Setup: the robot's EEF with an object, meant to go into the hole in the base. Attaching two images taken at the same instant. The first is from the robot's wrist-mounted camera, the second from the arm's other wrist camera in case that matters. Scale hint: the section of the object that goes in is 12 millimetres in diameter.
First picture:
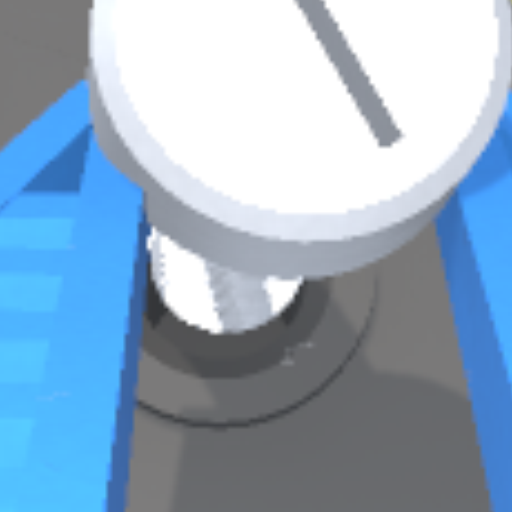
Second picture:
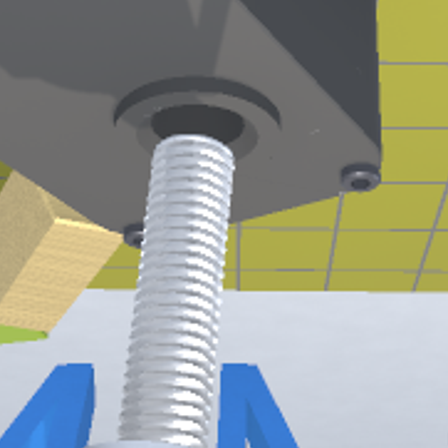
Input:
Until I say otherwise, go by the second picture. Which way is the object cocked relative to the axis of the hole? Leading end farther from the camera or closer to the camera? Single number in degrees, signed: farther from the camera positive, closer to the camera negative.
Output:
3
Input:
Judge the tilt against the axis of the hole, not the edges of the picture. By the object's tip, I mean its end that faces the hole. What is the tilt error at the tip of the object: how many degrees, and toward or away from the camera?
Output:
3° away from the camera
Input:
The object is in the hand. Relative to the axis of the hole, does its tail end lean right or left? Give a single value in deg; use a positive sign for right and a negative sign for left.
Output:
-4
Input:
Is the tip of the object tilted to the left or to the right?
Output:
The tip is tilted to the right.
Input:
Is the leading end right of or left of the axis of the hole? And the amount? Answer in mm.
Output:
0.4 mm left
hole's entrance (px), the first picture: (220, 267)
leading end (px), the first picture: (225, 258)
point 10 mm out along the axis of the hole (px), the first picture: (220, 232)
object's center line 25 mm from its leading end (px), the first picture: (253, 179)
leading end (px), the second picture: (194, 155)
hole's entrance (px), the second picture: (197, 137)
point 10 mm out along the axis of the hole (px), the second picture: (196, 199)
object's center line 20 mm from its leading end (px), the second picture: (180, 279)
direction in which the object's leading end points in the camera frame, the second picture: [0.08, -0.90, 0.42]
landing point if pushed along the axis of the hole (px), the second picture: (194, 136)
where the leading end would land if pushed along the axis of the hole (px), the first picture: (225, 268)
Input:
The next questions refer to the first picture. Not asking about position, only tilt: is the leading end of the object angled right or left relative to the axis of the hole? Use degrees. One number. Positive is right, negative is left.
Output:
-4
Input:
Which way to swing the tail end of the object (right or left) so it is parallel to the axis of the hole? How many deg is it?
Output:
4° left
